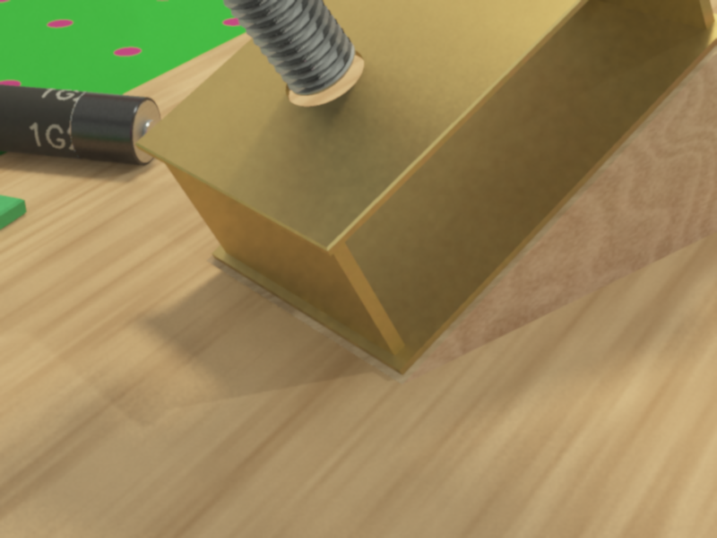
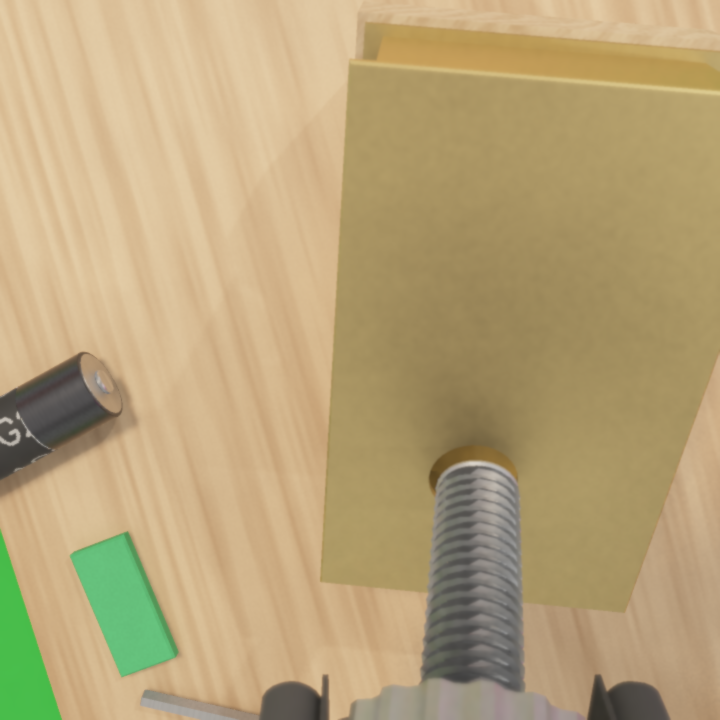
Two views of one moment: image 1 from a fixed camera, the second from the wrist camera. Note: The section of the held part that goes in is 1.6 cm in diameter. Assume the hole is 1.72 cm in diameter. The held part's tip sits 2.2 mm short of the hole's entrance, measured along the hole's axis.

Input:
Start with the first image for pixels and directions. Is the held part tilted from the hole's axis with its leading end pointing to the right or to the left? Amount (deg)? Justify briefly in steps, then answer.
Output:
Leading end at x=322, y=68
10 mm back along its center line: x=296, y=33
If it were straight, that would be at x=302, y=30
The difference has a component of 6.5 px to the left
At about 5.14 px/mm, that's 6.5 / 5.14 = 1.3 mm
Its back end leans asin(1.3 / 10) = 7° that way, so its leading end points to the right
So: right, 7°
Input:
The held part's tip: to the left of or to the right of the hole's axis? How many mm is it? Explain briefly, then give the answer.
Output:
Leading end at x=322, y=68, hole at x=324, y=76
Gap along the axis ≈ 2.2 mm
Pushed straight in, it lands at x=327, y=76
Its miss has a component of 2.3 px to the right
Scale that way ≈ 4.97 px/mm
Offset = 2.3 / 4.97 = 0.5 mm
So: right, 0.5 mm
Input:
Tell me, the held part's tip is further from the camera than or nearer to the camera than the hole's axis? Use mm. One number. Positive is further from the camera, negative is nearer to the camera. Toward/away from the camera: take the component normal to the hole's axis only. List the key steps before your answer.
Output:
The first image: leading end at x=322, y=68, hole at x=324, y=76
The second image: leading end at x=477, y=487, hole at x=473, y=480
Let g be the gap along the axis, d the offset away from the first image's camera, and s the offset to the right in the first image
s ≈ 0.5 mm
In the first image it looks 1.5 mm out along the axis: 0.83 g + 0.55 d = 1.5
In the second image it looks 1.4 mm out along the axis: 0.65 g - 0.46 d - 0.61 s = 1.4
Solving: g = 2.2 mm, d = -0.6 mm
So: -0.6
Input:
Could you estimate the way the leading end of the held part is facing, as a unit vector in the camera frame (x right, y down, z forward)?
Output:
[0.49, 0.58, 0.65]
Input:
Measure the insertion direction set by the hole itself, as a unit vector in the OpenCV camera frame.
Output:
[0.37, 0.64, 0.67]
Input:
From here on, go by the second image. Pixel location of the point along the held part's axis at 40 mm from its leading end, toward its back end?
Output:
x=471, y=682
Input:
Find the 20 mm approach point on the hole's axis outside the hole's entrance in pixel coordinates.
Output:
x=479, y=556
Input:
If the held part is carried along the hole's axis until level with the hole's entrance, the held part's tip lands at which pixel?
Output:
x=476, y=480
